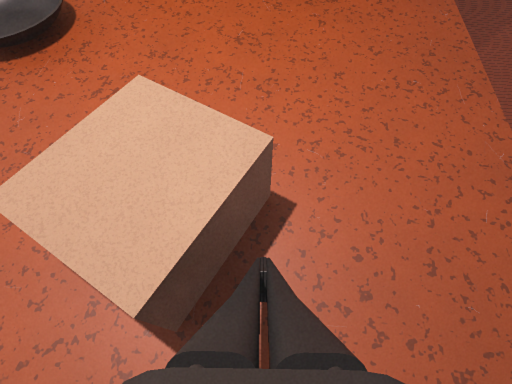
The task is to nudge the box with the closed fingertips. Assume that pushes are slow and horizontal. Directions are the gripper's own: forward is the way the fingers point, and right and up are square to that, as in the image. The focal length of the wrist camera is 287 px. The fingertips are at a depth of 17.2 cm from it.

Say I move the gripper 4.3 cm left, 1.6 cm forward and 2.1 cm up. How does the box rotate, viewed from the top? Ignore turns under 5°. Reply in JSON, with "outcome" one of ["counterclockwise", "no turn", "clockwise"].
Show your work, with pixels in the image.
The push goes from (263, 270) to (197, 229).
In the image, it goes mostly left.
The center of mass is at (156, 197). Projected to the push's height, it's at (164, 209).
The push's line passes through the center of mass.
Pushing left, through the center of mass, slides it with almost no turn.
Answer: {"outcome": "no turn"}
